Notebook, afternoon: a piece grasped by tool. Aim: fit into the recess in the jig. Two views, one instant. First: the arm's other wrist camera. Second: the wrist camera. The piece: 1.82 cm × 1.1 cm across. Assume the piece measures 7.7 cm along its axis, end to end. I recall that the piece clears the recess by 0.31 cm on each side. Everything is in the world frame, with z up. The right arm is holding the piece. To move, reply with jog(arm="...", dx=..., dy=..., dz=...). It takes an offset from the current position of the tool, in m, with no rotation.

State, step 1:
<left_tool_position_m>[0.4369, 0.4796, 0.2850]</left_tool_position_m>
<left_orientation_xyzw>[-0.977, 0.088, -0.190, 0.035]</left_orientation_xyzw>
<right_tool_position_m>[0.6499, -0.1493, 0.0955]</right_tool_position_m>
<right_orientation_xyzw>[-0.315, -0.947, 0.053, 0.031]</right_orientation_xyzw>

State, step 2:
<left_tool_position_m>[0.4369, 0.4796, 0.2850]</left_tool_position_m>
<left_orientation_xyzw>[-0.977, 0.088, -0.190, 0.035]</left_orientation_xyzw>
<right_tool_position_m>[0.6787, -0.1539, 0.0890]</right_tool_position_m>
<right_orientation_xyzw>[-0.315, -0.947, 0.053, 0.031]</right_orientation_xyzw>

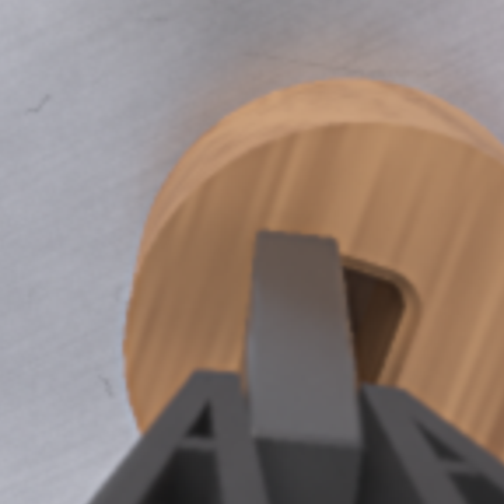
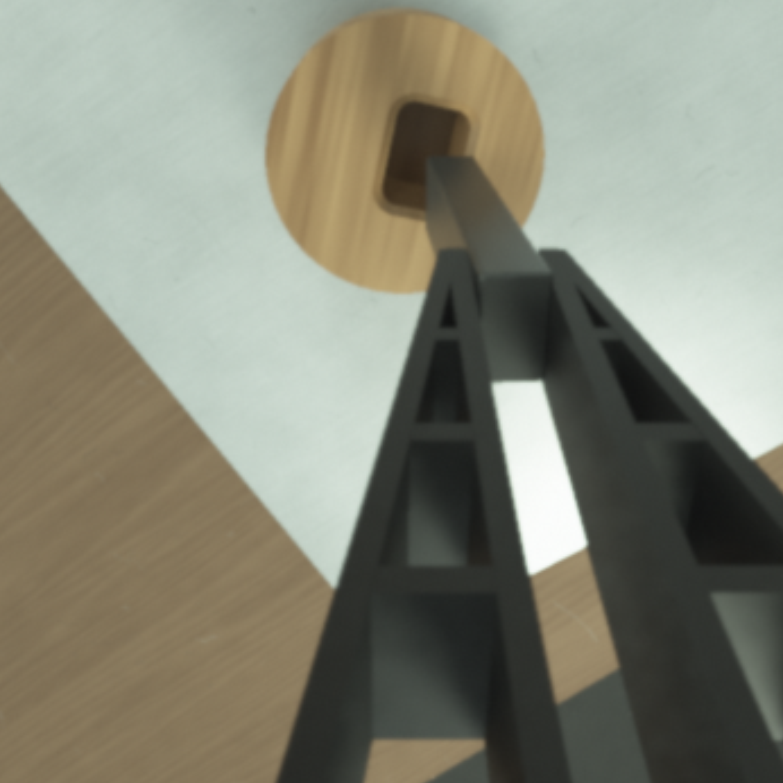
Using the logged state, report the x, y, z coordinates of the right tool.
[0.6787, -0.1539, 0.0890]
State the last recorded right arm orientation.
[-0.315, -0.947, 0.053, 0.031]
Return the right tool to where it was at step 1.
jog(arm="right", dx=-0.0288, dy=0.0046, dz=0.0065)
